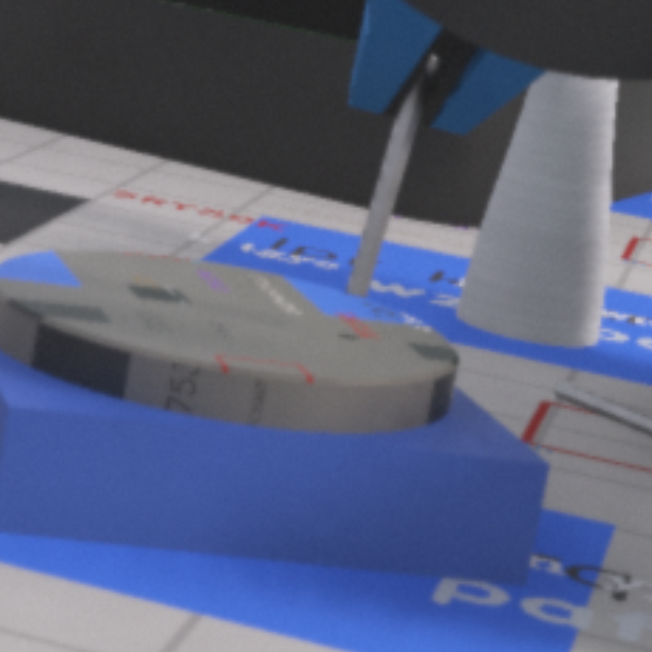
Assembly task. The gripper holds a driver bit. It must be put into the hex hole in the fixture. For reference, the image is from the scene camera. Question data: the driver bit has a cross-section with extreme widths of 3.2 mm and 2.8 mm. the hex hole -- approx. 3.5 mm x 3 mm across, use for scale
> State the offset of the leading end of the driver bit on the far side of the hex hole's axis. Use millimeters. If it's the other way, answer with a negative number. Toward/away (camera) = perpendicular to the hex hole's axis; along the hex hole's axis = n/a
0
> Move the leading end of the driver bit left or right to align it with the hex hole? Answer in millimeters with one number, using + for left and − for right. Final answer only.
0
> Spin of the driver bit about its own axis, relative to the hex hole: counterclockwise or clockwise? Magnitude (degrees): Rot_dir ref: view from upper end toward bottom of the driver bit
Unclear from this view: probably between 14° clockwise and 44° counterclockwise. A closer look or another angle would help.
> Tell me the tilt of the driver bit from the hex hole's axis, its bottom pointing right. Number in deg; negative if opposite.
-6
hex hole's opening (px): (347,335)
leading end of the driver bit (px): (355,294)
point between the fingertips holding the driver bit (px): (405,111)
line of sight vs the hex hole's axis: 78°
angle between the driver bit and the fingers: 46°
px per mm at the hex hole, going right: 7.1
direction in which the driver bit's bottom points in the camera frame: [-0.25, 0.96, 0.16]
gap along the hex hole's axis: 6 mm
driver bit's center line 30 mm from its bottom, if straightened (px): (393,90)
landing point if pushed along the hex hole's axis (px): (348,336)
